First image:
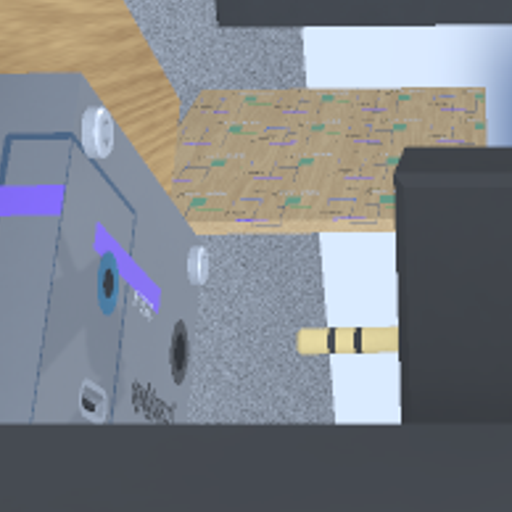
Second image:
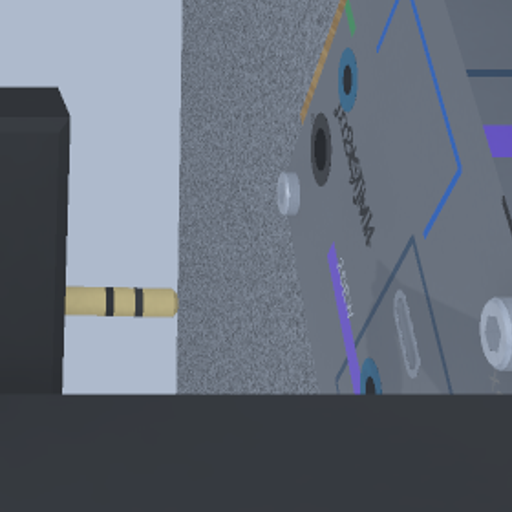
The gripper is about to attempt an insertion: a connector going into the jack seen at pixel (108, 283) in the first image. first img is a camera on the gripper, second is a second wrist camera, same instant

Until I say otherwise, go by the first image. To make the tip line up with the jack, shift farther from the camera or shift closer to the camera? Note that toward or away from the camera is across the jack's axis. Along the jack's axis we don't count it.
closer
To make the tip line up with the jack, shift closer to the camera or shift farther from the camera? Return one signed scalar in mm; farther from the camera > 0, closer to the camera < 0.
-6.8
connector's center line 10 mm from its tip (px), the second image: [93, 301]
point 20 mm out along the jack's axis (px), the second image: [203, 390]
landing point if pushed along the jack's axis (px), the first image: [123, 344]
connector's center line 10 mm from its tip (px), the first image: [372, 340]
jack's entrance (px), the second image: [370, 392]
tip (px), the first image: [297, 341]
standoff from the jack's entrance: 23.2 mm
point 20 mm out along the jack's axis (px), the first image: [264, 280]
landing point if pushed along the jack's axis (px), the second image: [369, 304]
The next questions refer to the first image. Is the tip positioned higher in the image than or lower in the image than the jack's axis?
lower
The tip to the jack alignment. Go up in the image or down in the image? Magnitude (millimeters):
up, 8.0 mm
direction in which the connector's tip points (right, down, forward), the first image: [-1.00, 0.01, -0.05]
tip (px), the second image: [176, 303]
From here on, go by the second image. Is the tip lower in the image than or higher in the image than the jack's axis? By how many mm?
higher, 10.5 mm
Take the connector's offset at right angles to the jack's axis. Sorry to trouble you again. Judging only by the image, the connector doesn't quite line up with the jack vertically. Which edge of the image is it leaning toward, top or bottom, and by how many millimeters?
Top, 10.5 mm
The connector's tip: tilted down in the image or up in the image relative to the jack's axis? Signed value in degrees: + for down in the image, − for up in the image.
0.8
